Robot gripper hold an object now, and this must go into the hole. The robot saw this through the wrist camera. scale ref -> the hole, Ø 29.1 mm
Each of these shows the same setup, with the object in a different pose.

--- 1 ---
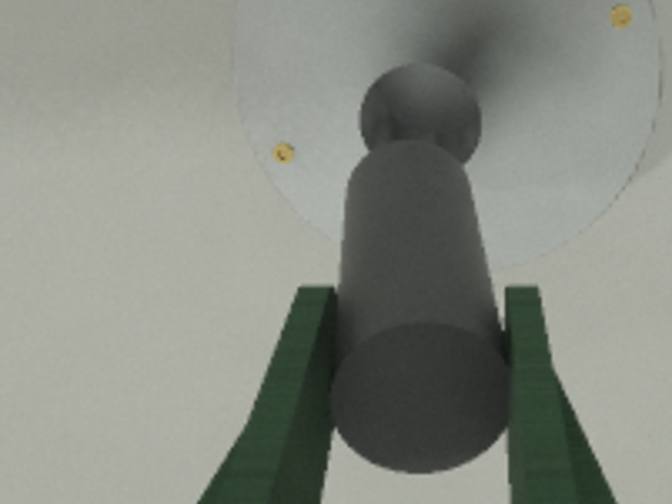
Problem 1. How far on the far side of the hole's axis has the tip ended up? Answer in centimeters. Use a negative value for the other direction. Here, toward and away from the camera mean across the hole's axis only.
0.7

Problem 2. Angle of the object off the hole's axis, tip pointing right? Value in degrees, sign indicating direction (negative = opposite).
-7

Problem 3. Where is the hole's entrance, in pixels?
(420, 124)

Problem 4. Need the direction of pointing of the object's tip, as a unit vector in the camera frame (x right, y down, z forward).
[-0.08, -0.47, 0.88]

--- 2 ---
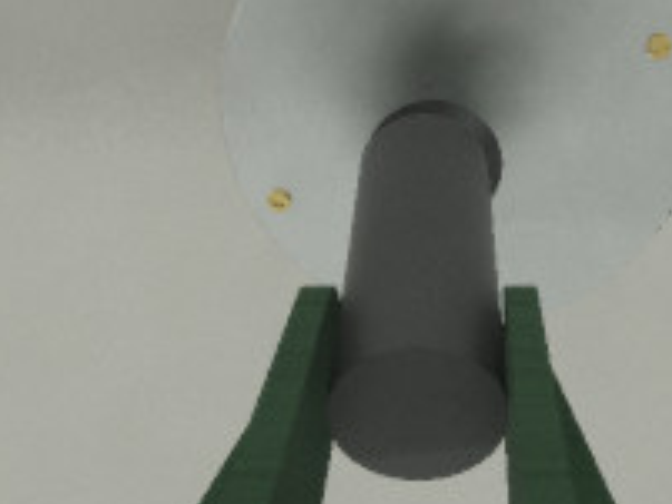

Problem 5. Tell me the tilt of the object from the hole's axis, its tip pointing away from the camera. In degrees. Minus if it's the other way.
-6

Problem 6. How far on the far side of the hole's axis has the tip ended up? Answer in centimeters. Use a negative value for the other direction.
0.1

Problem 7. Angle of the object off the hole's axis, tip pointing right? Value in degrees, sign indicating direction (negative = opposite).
-2

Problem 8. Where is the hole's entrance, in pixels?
(433, 166)

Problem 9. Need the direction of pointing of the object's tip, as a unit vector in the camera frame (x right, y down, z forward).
[-0.02, -0.58, 0.81]

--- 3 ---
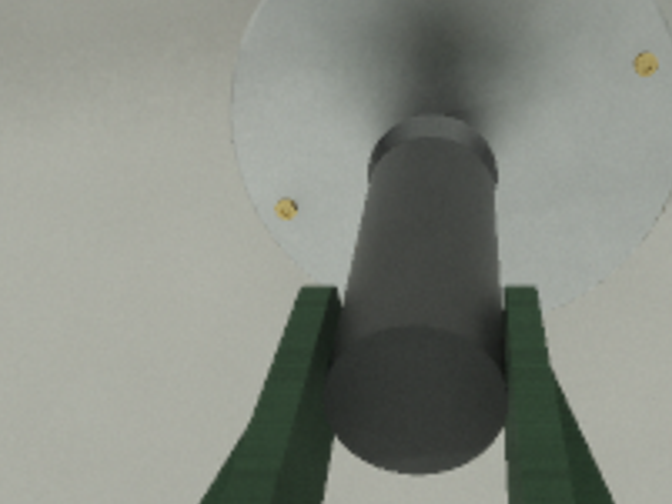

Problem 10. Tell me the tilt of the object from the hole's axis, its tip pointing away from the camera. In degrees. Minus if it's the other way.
0

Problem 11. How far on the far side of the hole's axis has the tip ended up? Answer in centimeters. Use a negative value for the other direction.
0.0

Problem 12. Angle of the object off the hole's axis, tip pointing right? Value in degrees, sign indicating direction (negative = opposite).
0

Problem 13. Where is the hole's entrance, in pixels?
(432, 176)

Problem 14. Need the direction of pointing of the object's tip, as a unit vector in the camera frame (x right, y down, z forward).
[0.00, -0.48, 0.88]

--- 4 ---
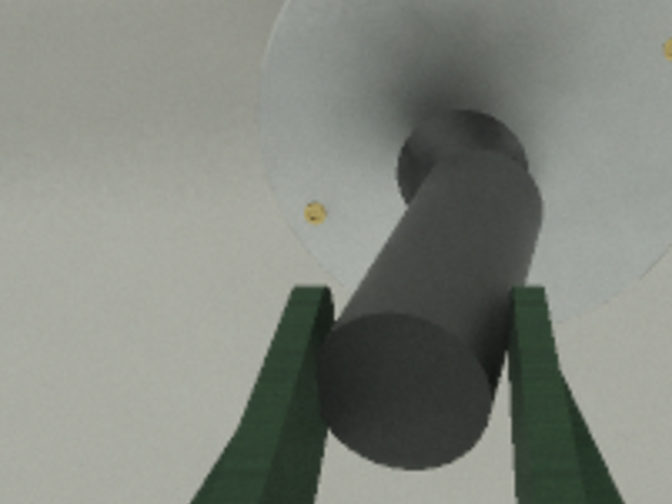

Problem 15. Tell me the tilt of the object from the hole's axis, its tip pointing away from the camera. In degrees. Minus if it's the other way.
0

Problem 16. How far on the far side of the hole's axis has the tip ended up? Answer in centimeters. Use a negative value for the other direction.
0.5

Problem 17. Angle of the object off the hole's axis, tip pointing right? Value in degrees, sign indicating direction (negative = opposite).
10

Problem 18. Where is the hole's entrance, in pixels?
(462, 174)

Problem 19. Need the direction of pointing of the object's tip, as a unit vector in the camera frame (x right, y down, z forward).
[0.18, -0.43, 0.89]

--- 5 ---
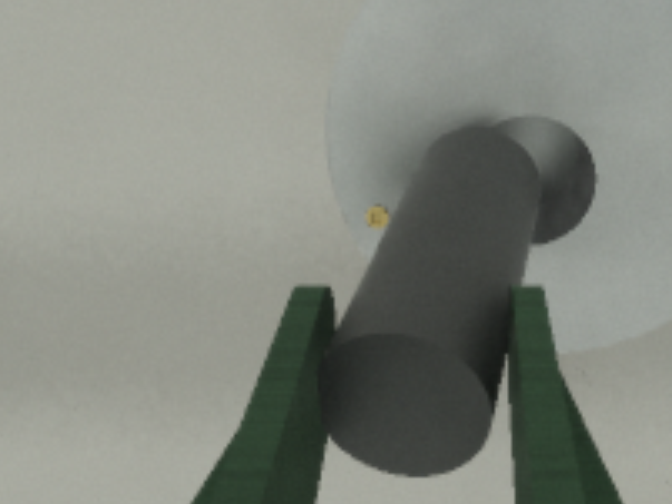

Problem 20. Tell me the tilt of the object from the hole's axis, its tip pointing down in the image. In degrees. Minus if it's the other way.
-13

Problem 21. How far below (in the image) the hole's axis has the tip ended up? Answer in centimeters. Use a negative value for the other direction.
0.0

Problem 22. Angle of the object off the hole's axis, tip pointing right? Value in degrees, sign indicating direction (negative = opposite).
10

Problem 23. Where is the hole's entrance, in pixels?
(529, 182)

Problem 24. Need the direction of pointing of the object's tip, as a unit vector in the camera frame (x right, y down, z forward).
[0.17, -0.52, 0.84]

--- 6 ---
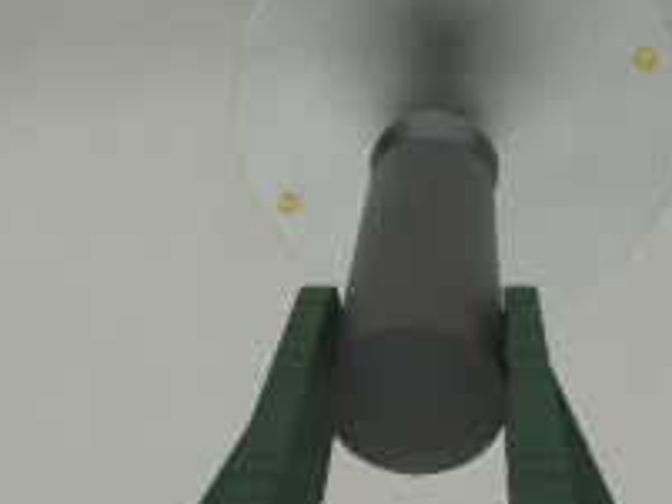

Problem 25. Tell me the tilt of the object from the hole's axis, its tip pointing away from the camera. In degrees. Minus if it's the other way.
0

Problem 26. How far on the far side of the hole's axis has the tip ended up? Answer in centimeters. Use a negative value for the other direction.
0.0

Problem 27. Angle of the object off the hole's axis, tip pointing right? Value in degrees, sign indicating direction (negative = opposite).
0

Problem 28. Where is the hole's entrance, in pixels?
(434, 172)

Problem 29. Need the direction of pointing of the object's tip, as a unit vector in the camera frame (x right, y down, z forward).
[0.00, -0.48, 0.87]

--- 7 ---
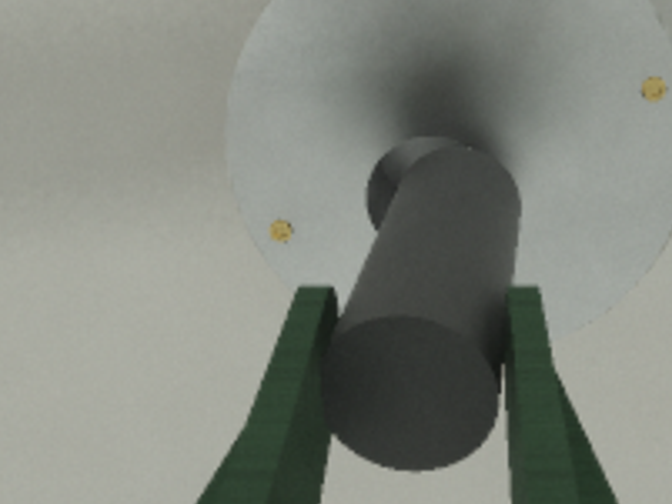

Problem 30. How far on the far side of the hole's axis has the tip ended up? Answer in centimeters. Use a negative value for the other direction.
0.0

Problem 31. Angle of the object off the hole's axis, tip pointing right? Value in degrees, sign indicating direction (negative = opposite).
6

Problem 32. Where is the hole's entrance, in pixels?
(432, 200)

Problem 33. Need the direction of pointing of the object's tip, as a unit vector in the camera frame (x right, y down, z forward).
[0.10, -0.44, 0.89]

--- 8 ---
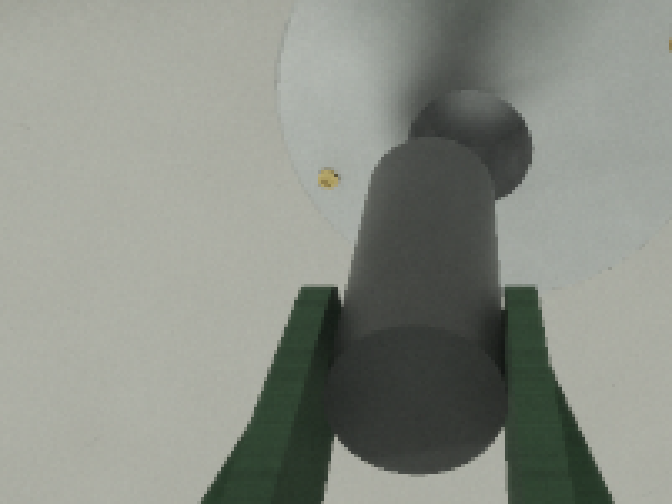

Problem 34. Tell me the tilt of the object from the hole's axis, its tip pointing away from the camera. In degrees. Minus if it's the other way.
3

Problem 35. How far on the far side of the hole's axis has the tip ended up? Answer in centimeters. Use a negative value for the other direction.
0.3

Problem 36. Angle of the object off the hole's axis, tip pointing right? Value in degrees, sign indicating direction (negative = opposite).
-2

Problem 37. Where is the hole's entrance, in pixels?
(469, 150)

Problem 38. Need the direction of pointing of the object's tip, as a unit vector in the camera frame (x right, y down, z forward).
[0.00, -0.48, 0.88]
